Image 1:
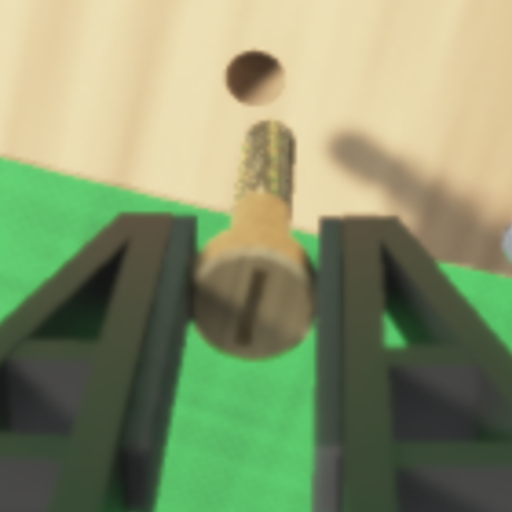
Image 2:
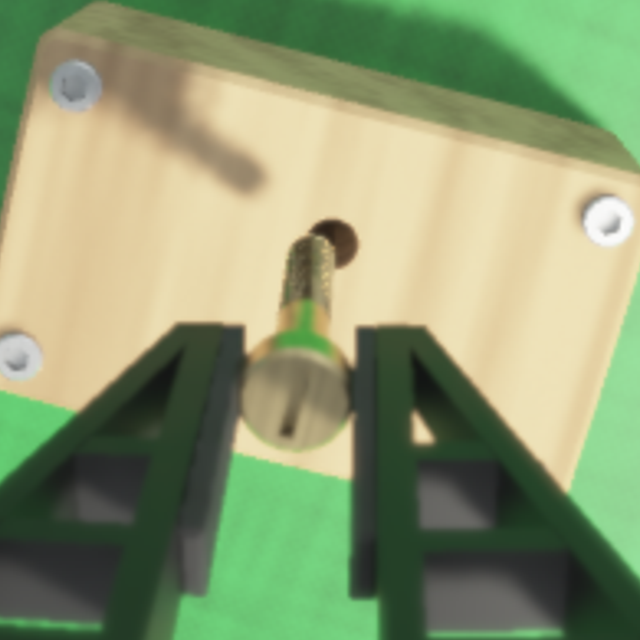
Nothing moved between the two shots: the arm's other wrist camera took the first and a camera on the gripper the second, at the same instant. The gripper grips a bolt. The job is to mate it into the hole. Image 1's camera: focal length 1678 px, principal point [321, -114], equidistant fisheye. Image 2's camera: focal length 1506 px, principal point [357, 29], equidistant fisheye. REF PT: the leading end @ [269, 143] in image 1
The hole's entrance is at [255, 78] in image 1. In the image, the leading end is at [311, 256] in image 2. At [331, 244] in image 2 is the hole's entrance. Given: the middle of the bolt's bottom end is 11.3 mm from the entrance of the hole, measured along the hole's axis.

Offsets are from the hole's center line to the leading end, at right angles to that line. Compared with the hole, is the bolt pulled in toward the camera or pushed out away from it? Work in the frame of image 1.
Pushed out

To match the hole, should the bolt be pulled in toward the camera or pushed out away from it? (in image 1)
Pulled in

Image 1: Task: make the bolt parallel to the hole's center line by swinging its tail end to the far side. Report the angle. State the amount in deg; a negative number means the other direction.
4

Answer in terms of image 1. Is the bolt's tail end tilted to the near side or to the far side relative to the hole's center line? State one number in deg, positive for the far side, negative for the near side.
-4

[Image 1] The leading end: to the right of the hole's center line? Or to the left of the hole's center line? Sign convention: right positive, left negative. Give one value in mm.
2.1

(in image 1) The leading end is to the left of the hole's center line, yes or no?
No
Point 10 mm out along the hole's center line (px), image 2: [329, 270]
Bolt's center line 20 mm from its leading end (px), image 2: [302, 332]
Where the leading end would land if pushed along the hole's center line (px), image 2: [314, 227]
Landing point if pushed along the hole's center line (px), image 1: [274, 96]
